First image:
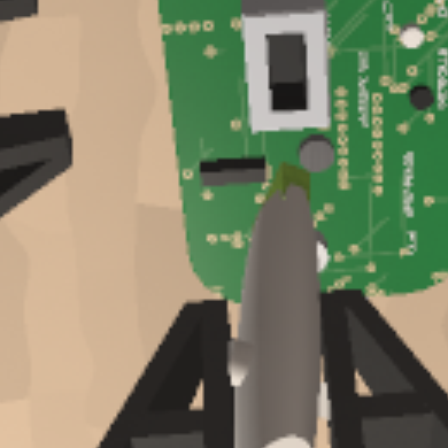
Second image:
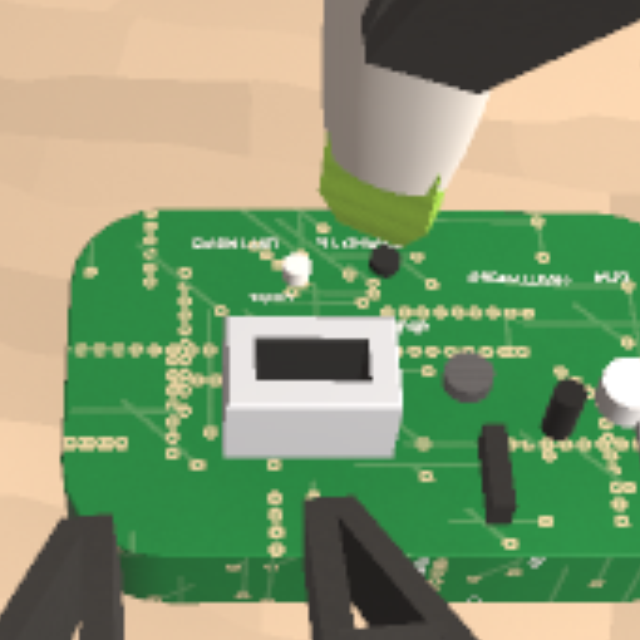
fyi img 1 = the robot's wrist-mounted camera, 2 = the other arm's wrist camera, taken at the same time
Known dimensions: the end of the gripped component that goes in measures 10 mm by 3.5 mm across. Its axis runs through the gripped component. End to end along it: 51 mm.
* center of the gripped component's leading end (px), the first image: [280, 183]
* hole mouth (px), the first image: [287, 73]
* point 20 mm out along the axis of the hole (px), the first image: [296, 141]
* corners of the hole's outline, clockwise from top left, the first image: [267, 36], [303, 33], [307, 108], [272, 111]
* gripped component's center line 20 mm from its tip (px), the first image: [279, 276]
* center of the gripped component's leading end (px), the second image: [374, 226]
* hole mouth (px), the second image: [312, 359]
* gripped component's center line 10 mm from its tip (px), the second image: [388, 153]
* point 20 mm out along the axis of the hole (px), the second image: [329, 233]
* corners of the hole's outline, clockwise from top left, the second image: [256, 339], [366, 340], [369, 379], [257, 378]
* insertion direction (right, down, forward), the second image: [-0.04, 0.53, 0.85]
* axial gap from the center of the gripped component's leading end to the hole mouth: 24.0 mm
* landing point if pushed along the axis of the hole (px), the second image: [348, 378]
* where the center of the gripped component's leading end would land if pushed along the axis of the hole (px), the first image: [272, 97]
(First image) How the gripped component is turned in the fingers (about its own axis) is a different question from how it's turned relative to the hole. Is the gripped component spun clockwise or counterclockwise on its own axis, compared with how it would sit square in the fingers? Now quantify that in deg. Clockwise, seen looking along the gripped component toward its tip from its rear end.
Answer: 26° clockwise
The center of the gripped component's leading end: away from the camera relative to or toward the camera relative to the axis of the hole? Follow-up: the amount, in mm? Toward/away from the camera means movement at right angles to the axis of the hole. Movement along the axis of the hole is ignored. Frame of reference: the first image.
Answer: 3.4 mm away
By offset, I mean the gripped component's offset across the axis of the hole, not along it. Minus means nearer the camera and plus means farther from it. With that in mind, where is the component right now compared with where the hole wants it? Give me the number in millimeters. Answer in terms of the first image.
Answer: +3.4 mm
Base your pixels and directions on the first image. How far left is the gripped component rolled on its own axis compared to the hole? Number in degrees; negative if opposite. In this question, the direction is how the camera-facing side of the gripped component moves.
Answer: -26
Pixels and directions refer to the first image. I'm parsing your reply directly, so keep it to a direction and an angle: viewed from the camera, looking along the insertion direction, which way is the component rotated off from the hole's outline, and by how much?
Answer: clockwise 26°
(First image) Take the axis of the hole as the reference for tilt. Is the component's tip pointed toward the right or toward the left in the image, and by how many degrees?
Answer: Toward the right, 3°
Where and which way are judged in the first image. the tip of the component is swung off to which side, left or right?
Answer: right
